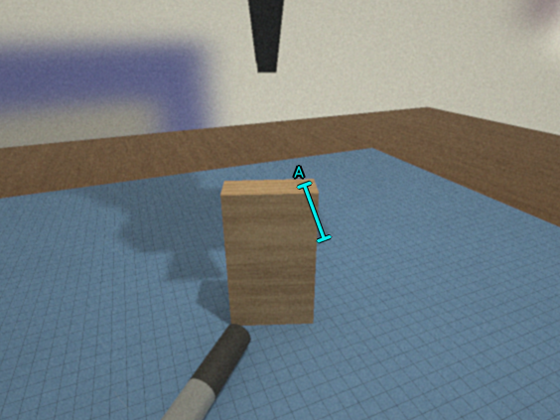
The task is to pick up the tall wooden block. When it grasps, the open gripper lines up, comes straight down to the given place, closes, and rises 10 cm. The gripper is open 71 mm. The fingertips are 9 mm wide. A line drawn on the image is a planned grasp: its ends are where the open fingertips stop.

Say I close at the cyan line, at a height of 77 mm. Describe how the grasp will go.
It's held firmly, and lifts cleanly.
